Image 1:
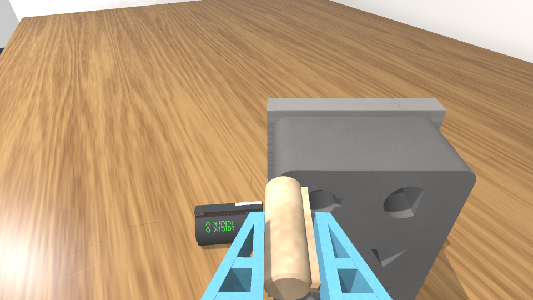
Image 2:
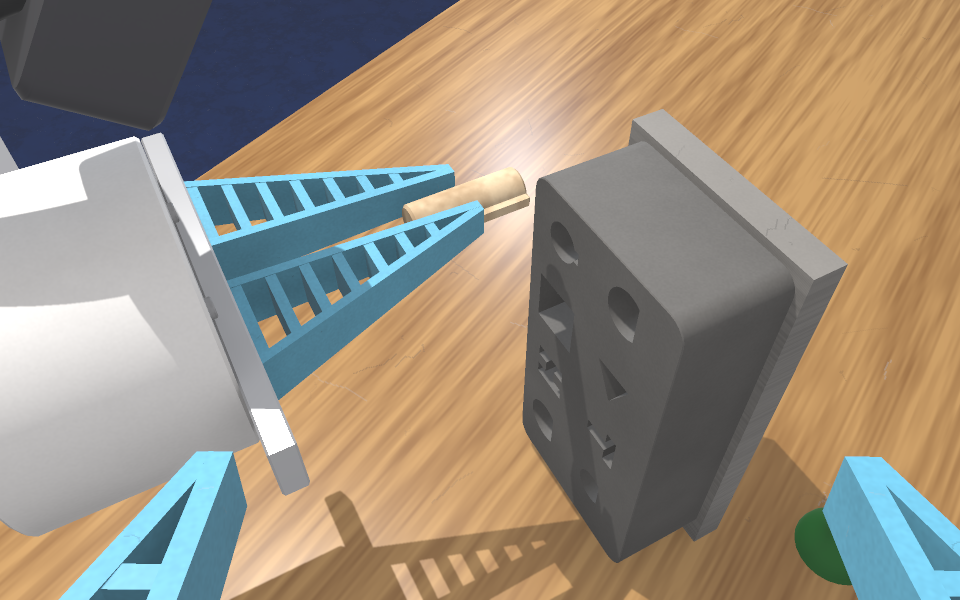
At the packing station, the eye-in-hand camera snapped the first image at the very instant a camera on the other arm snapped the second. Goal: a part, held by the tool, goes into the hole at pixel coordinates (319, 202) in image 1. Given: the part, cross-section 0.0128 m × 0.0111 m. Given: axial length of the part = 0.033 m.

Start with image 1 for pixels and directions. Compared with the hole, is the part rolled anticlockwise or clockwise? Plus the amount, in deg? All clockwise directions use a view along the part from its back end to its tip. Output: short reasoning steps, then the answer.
Across its tip, its midline runs from (264, 187) to (301, 188)
Matched to the hole, that would run from (264, 188) to (301, 188)
So it's rolled about 1° clockwise
So: 1° clockwise

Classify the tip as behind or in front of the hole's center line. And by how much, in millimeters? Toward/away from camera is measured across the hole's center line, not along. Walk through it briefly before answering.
Image 1: tip at (283, 188), hole at (319, 202)
Image 2: tip at (517, 185), hole at (562, 242)
Let g be the gap along the axis, d the offset away from image 1's camera, and s the offset to the right in image 1
s ≈ -11.2 mm
In image 1 it looks -6.1 mm out along the axis: 0.72 g + 0.69 d + 0.05 s = -6.1
In image 2 it looks -19.1 mm across the axis (down is positive): 0.75 d + 0.66 s = -19.1
Solving: g = 7.3 mm, d = -15.6 mm
So: 15.6 mm in front

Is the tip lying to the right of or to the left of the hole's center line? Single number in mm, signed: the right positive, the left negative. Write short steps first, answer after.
Tip at (283, 188), hole at (319, 202)
Gap along the axis ≈ 7.2 mm
Pushed straight in, it lands at (282, 173)
Its miss has a component of 33.1 px to the left
Scale that way ≈ 2.95 px/mm
Offset = 33.1 / 2.95 = 11.2 mm
So: -11.2
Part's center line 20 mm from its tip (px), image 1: (285, 242)
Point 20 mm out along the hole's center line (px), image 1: (328, 251)
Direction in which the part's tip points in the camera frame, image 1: [0.01, -0.60, 0.80]
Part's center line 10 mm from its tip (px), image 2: (485, 197)
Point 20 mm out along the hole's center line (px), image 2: (500, 267)
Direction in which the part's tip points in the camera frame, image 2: [0.88, -0.36, 0.30]
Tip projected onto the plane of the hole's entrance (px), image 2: (540, 177)
